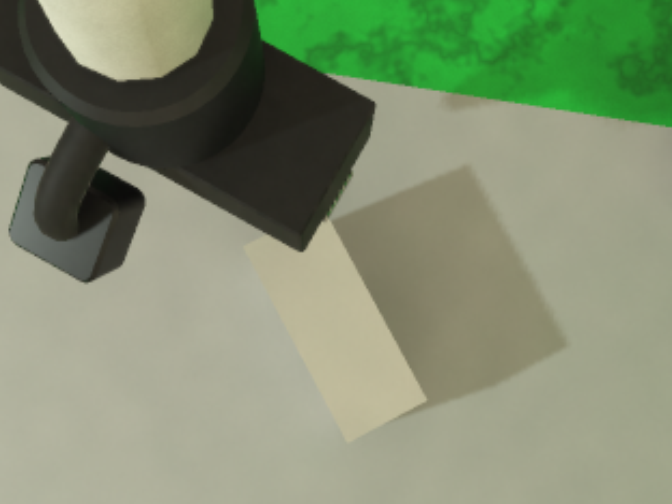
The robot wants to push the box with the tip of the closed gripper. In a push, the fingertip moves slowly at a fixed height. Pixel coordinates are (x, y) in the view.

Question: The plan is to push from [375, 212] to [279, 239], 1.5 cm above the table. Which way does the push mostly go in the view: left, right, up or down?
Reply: left

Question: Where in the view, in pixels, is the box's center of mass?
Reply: [333, 326]

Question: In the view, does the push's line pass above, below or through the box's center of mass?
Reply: Above it

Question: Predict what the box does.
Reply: It slides, and turns counterclockwise by about 25° (seen from above).
